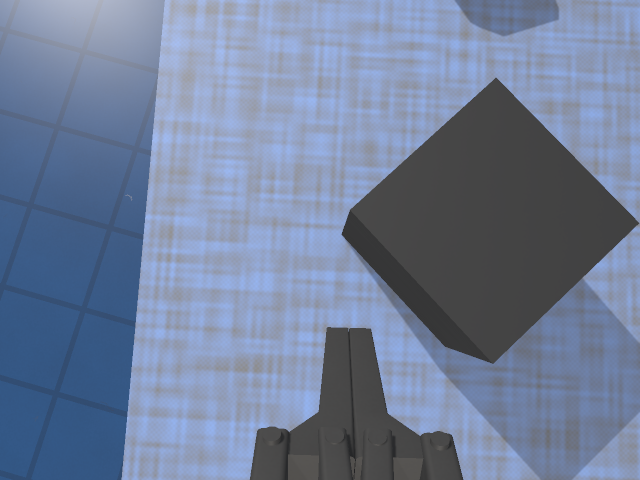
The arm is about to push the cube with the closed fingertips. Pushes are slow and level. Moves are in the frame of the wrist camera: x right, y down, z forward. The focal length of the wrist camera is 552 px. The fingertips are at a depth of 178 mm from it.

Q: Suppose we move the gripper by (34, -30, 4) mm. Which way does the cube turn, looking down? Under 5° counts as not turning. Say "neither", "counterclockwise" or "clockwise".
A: neither

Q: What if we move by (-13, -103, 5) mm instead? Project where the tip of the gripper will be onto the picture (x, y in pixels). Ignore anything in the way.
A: (308, 36)

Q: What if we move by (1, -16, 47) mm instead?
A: (344, 287)

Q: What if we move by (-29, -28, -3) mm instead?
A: (255, 262)

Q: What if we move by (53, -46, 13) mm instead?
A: (497, 209)
